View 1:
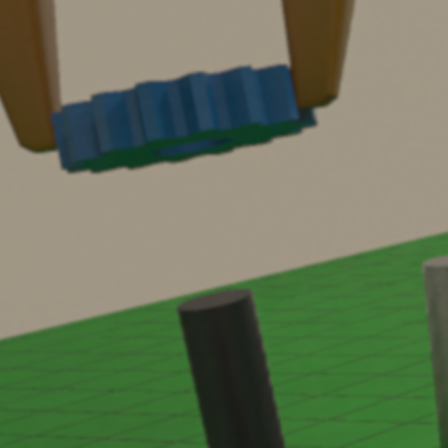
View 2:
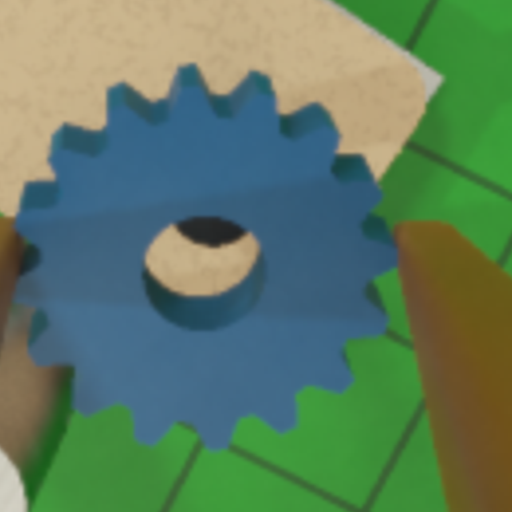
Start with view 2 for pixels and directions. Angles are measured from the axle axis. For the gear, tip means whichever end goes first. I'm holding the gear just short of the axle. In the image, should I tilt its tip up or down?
Down

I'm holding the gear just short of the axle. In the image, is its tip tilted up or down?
Up

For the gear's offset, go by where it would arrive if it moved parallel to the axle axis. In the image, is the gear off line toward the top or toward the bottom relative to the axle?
Toward the bottom

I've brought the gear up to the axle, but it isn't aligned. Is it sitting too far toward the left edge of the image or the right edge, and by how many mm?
The left edge, 1.6 mm

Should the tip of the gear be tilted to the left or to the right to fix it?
The tip should be tilted to the right.

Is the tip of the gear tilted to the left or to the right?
The tip is tilted to the left.
